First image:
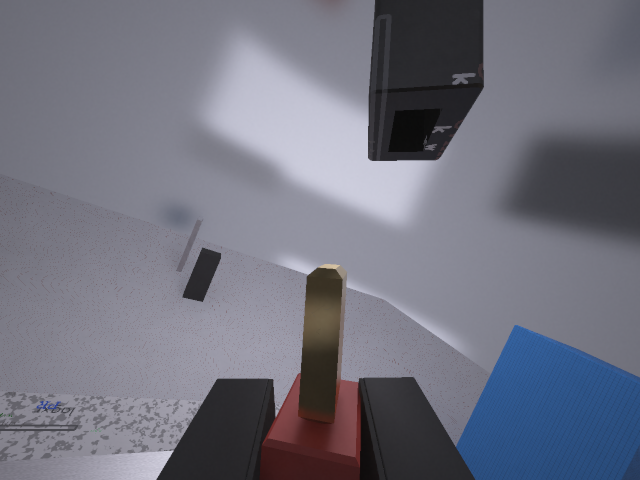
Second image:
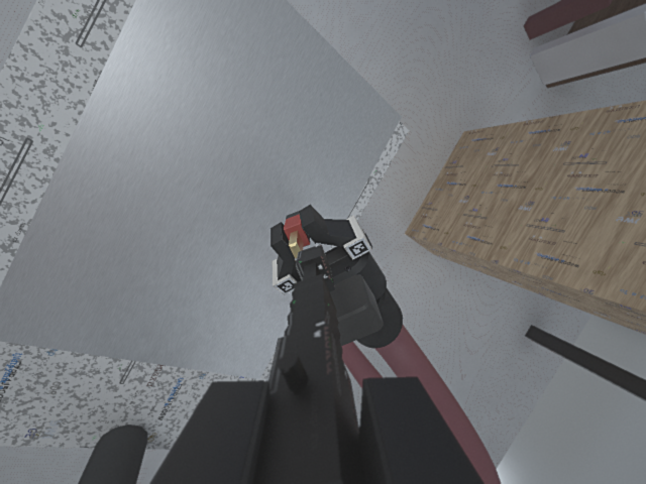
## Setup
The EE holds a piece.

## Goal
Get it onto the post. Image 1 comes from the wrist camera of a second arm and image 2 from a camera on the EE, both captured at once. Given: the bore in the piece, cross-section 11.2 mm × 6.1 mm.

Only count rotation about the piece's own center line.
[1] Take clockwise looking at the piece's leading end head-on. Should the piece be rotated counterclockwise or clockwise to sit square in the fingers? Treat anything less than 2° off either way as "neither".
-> counterclockwise

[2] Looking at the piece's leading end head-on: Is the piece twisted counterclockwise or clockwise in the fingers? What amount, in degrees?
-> clockwise, 19.4°

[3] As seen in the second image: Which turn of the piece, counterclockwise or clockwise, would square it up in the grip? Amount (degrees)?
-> clockwise, 19.4°

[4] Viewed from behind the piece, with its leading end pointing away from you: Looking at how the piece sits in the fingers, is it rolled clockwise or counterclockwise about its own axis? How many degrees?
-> counterclockwise, 19.4°
